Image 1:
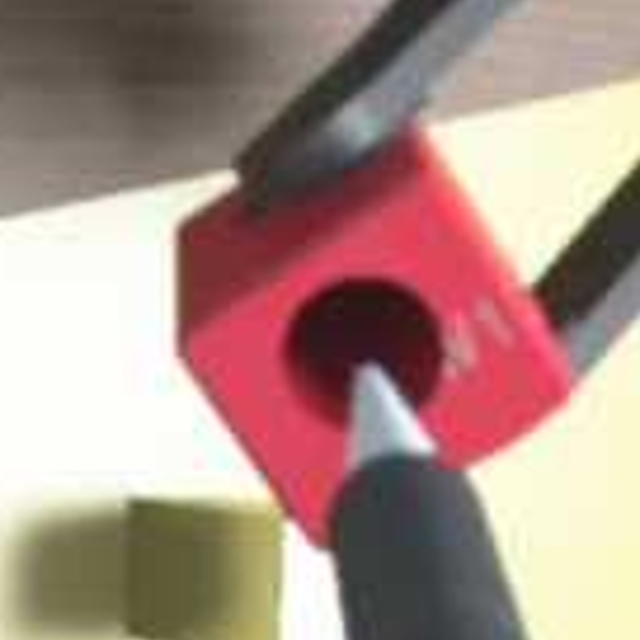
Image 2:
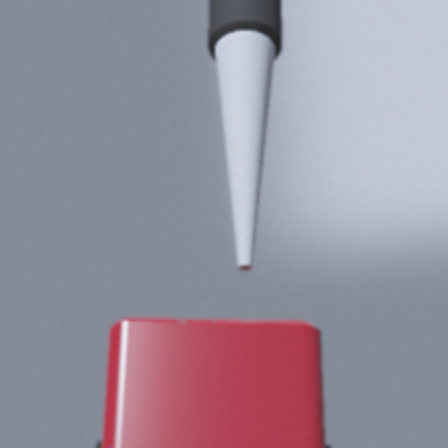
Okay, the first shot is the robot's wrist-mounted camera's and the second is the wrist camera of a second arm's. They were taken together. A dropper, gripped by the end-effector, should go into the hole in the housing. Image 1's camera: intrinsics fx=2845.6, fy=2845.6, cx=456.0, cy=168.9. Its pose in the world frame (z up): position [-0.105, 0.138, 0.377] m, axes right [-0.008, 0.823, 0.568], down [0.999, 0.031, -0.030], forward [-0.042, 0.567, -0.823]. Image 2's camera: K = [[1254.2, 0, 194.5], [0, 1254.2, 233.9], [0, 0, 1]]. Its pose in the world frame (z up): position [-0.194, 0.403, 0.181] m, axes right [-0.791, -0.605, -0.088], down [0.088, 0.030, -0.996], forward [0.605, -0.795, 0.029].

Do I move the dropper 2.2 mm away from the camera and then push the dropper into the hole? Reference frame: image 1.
Yes. It's already straight, so go ahead.
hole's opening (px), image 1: [363, 355]
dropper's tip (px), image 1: [368, 376]
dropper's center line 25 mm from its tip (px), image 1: [390, 467]
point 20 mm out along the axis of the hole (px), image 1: [379, 419]
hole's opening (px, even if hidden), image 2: [228, 369]
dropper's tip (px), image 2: [245, 267]
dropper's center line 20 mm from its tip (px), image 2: [245, 147]
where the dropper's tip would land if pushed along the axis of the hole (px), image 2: [245, 367]
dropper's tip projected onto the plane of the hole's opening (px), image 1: [357, 331]

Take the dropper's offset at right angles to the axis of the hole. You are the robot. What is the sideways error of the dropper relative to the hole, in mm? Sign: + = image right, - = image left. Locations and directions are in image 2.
+2.1 mm
